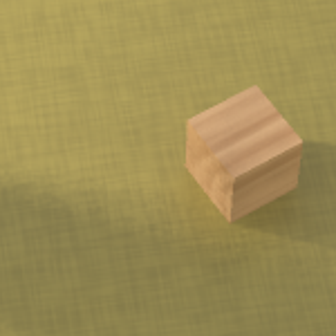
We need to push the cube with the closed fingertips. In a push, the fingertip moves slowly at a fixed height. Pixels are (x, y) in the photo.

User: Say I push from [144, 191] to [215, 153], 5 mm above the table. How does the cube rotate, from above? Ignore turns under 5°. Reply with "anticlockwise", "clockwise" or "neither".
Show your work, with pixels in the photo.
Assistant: In the photo, it goes mostly right.
The center of mass is at [242, 154]. Projected to the push's height, it's at [241, 170].
The push's line passes above the center of mass.
Pushing right, above the center of mass, turns it clockwise.
Answer: clockwise
